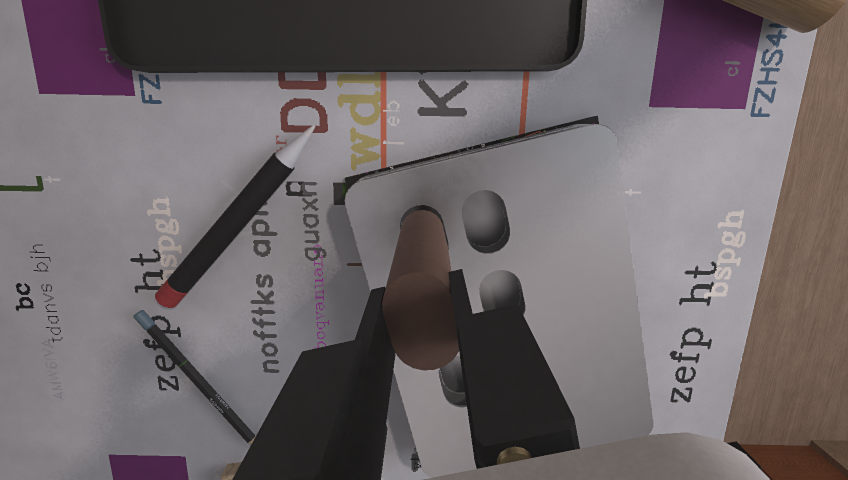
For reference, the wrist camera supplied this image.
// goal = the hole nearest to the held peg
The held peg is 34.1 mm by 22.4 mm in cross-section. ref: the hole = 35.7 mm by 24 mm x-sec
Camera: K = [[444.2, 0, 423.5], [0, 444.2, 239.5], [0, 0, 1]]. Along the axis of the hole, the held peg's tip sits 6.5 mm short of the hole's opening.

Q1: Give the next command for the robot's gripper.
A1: Move the held peg 0.7 mm toward the top of the picture. Then guide it straight in.
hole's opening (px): (424, 236)
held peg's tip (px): (424, 241)
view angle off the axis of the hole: 14°
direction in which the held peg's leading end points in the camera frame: [0.01, -0.26, 0.97]
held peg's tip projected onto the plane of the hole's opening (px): (424, 238)
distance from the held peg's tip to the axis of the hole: 0.7 mm
